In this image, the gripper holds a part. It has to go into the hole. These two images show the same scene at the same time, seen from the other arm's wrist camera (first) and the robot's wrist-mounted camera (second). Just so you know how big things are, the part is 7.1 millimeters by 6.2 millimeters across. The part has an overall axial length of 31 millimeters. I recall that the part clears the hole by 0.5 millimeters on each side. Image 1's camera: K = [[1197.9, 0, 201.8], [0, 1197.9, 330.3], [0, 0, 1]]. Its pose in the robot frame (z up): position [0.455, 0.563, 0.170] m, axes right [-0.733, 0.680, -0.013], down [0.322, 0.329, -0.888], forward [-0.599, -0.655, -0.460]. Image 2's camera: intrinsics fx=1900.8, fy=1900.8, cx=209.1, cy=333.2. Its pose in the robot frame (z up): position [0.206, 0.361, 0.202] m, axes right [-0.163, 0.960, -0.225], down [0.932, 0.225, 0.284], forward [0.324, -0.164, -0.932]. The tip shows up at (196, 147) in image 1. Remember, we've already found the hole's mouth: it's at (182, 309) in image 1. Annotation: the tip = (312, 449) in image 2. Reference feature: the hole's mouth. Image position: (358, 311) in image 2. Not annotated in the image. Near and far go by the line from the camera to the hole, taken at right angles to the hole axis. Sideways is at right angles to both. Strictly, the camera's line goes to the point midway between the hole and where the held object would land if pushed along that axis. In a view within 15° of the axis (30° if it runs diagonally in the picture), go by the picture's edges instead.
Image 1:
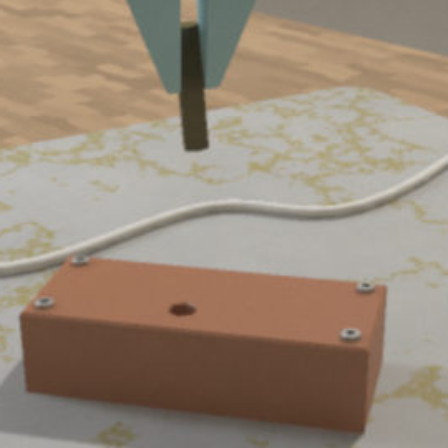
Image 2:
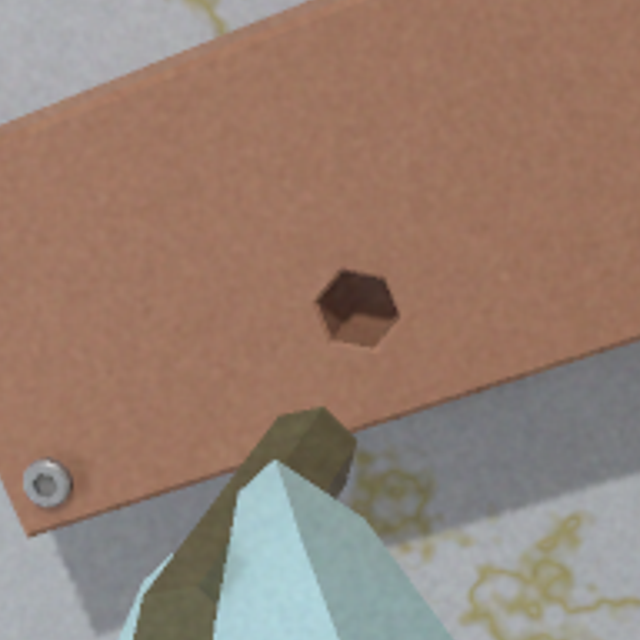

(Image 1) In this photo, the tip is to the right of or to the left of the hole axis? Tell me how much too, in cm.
0.44 cm right

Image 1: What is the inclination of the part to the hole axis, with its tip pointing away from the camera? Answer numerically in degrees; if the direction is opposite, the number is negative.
-1

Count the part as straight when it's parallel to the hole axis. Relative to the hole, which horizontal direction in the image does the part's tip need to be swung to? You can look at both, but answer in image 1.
Left

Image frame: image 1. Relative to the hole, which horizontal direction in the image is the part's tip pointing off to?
Right

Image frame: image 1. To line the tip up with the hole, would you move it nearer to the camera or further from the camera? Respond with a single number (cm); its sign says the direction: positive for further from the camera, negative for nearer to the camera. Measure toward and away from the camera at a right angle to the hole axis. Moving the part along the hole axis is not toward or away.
0.02
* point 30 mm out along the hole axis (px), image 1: (180, 206)
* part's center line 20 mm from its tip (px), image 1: (189, 69)
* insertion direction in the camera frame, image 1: [0.01, 0.89, 0.46]
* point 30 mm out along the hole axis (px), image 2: (302, 410)
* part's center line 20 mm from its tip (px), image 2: (237, 560)
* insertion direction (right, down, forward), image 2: [0.23, -0.28, 0.93]
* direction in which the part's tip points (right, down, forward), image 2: [0.29, -0.30, 0.91]
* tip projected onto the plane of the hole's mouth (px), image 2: (395, 287)
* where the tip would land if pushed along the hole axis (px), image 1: (198, 309)

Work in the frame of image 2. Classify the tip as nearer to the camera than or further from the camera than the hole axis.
nearer

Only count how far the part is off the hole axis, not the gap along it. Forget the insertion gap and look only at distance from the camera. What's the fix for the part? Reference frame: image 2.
Move it away from the camera.

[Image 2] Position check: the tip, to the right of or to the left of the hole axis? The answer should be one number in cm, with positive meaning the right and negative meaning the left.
0.21

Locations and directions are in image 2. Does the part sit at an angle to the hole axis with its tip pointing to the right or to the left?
right

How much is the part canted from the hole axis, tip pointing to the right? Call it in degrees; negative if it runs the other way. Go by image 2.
3
